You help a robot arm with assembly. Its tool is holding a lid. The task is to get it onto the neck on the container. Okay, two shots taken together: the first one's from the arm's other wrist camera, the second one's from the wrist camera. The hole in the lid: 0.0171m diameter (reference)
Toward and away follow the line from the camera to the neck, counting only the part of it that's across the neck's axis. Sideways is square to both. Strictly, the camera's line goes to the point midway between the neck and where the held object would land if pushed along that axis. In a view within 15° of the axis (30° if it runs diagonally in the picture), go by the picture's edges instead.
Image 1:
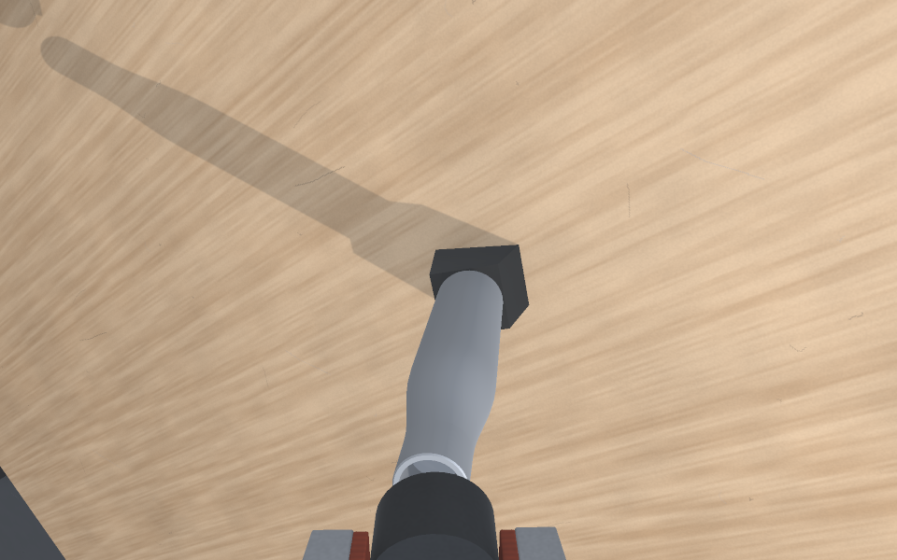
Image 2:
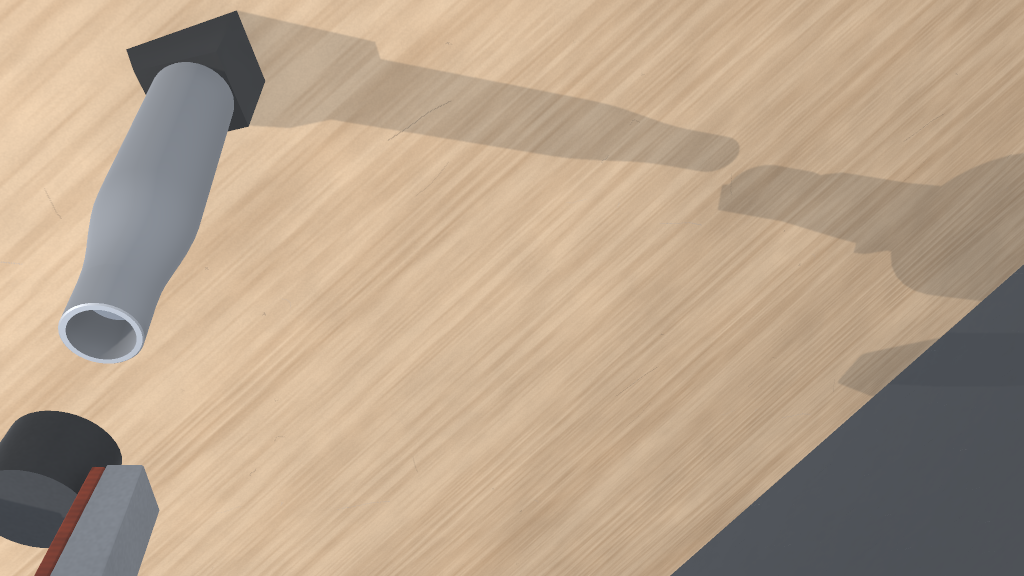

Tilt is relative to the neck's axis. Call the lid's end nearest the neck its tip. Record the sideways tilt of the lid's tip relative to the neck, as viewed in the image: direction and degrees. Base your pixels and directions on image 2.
Right, 7°
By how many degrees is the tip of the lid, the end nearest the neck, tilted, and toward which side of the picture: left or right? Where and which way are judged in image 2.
7° to the right
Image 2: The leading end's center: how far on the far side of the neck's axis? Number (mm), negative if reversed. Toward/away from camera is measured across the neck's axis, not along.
10.1
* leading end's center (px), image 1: (435, 519)
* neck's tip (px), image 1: (430, 487)
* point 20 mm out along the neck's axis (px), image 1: (415, 556)
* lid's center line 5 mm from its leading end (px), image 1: (434, 540)
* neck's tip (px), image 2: (101, 335)
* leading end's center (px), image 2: (66, 449)
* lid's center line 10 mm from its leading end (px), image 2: (42, 490)
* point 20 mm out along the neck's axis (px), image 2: (73, 407)
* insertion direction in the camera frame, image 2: [-0.12, -0.61, 0.78]
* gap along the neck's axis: 21.3 mm
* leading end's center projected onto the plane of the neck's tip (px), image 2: (95, 370)
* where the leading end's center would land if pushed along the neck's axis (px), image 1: (448, 449)
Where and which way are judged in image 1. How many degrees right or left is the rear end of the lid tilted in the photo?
7° right.
